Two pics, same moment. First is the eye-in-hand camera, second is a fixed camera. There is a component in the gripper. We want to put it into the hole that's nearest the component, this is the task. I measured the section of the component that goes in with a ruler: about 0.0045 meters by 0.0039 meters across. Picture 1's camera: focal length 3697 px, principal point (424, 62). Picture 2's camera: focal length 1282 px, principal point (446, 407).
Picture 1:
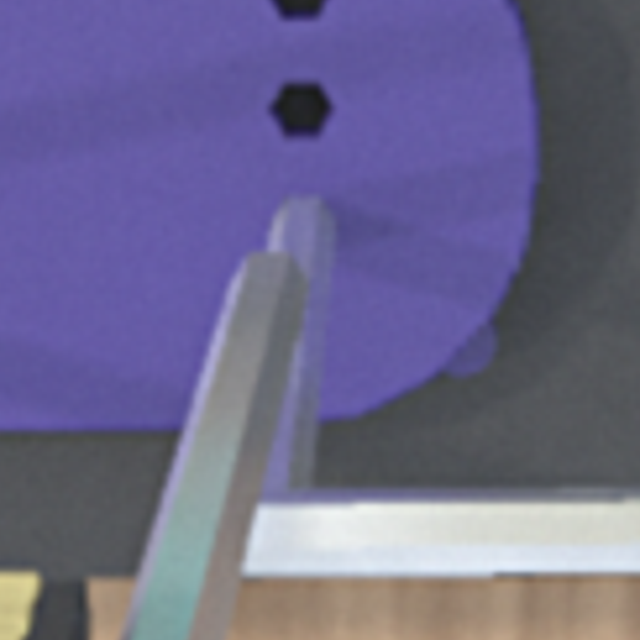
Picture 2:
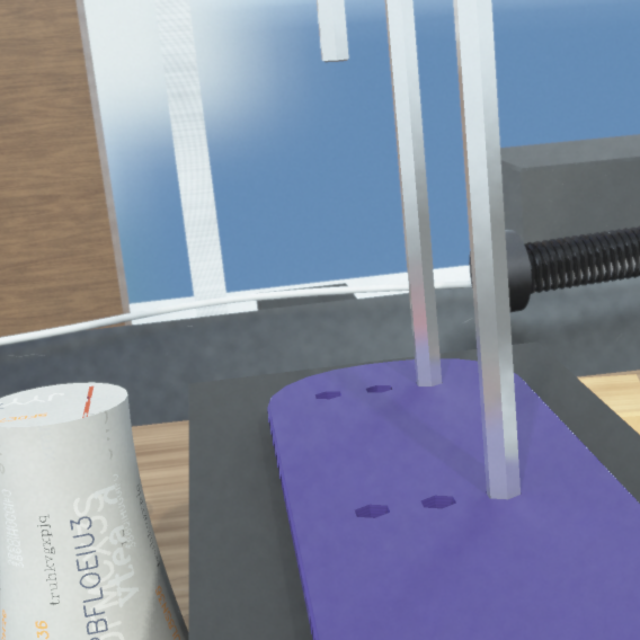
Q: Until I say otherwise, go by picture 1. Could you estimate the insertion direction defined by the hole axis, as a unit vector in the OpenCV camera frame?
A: [0.00, -0.21, 0.98]
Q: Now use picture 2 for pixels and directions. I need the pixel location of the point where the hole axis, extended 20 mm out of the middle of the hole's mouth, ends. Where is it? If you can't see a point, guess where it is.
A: (368, 270)
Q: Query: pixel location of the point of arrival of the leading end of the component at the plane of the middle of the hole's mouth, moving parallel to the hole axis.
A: (366, 390)
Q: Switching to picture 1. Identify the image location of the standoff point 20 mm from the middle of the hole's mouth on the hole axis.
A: (291, 178)
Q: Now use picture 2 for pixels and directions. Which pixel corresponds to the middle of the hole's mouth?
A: (379, 388)
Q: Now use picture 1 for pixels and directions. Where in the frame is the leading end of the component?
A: (271, 283)
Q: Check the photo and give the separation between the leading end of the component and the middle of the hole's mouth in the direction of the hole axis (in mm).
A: 52.9 mm
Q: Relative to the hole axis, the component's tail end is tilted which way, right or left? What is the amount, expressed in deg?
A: Left, 2°
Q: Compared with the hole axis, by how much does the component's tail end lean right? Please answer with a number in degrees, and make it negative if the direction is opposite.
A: -2
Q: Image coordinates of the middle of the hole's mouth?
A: (301, 109)
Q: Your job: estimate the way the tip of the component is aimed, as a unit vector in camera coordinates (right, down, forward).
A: [0.04, -0.22, 0.98]
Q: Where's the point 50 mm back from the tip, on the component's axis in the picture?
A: (183, 600)
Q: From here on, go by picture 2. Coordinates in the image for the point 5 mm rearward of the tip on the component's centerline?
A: (332, 27)
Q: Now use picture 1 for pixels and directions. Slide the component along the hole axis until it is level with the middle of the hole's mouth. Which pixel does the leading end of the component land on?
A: (301, 81)
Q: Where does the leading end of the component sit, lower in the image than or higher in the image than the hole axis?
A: Higher
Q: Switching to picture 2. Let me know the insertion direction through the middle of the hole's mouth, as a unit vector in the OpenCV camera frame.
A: [0.07, 0.95, 0.30]
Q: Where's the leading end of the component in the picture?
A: (335, 61)
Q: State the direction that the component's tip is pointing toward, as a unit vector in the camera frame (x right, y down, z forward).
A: [0.06, 0.94, 0.33]
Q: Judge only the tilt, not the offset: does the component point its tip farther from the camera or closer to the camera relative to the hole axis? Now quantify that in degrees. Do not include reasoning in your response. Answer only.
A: Farther, 2°
